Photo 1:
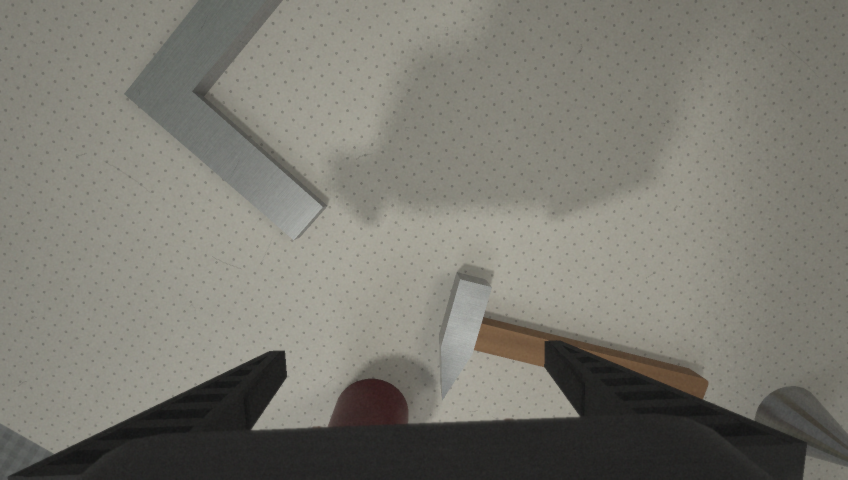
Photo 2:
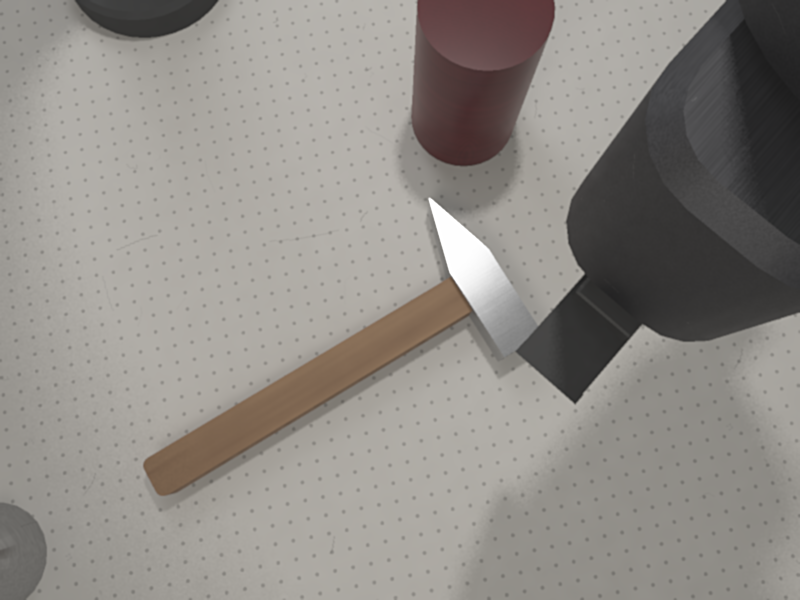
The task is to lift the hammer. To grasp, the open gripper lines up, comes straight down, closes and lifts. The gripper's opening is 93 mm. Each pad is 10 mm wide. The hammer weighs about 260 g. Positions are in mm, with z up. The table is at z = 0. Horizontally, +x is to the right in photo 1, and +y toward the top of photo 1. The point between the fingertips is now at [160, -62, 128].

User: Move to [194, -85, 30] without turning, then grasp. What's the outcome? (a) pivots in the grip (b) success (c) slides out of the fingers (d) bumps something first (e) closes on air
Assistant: e
